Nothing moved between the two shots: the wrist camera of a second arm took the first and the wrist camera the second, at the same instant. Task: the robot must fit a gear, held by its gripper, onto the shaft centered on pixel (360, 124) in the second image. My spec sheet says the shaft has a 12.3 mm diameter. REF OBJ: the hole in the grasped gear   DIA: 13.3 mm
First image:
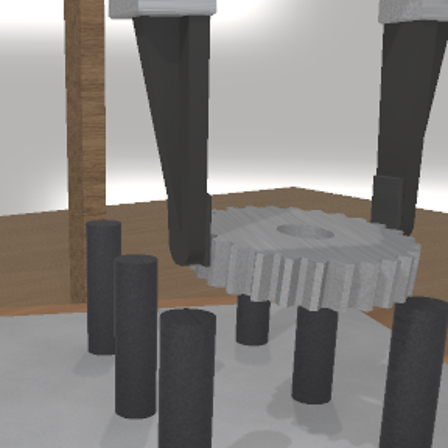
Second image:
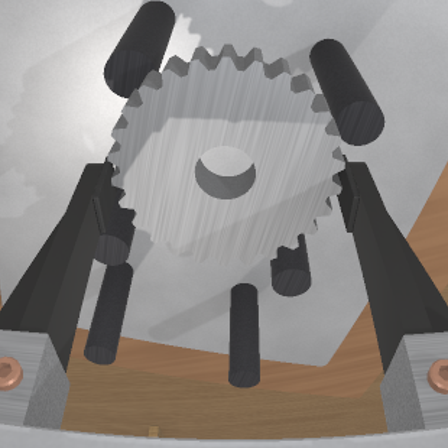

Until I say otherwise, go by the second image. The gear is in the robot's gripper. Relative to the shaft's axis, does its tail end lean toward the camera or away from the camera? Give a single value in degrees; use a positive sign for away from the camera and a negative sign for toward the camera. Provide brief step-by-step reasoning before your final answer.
If it were straight, the gear would be seen about 31° from end-on
It's seen about 27° from end-on
Its tail end leans 31 - 27 = 4° toward the camera, so its leading end points away from the camera
=> -4
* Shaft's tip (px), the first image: [188, 316]
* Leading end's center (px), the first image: [298, 274]
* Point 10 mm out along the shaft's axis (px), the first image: [189, 271]
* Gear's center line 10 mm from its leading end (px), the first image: [305, 233]
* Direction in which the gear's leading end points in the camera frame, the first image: [-0.07, 0.92, 0.38]
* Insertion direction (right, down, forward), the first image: [-0.01, 0.95, 0.32]
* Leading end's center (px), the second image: [227, 152]
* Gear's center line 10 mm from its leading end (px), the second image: [225, 172]
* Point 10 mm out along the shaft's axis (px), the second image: [370, 145]
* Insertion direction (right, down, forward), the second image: [0.07, -0.60, 0.79]
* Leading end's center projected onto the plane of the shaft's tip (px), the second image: [227, 141]
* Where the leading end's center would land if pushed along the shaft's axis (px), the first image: [297, 294]
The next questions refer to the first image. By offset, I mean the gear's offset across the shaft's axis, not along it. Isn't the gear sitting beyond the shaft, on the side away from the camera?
Yes
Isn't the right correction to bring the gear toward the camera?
Yes
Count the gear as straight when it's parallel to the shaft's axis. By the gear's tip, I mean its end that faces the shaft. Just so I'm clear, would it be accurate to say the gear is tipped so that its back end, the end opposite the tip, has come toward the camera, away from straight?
Yes
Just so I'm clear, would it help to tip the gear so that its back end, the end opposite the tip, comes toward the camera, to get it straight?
No
